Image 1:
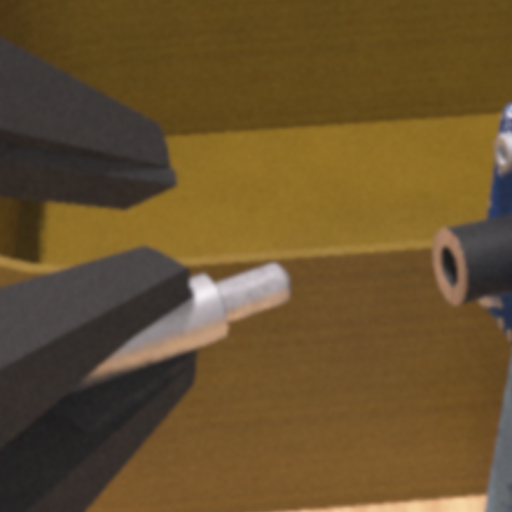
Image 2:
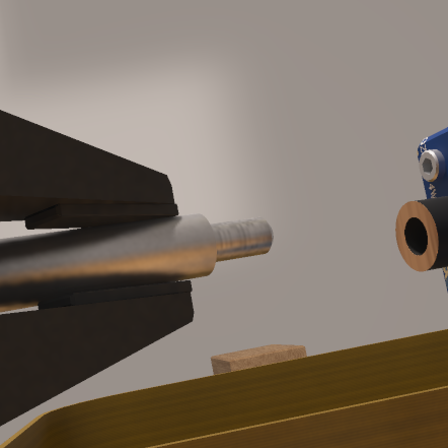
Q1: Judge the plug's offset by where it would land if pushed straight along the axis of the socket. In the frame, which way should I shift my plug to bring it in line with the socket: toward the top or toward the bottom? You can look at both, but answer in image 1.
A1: bottom
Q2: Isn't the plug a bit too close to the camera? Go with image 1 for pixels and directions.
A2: Yes
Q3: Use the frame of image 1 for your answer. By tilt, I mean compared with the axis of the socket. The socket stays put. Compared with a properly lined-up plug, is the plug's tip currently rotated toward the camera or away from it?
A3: The tip is rotated 6.8° away from the camera.
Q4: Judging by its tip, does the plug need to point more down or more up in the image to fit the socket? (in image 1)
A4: down
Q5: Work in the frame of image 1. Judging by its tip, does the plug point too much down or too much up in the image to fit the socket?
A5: up
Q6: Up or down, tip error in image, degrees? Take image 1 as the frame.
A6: Up 6.9°
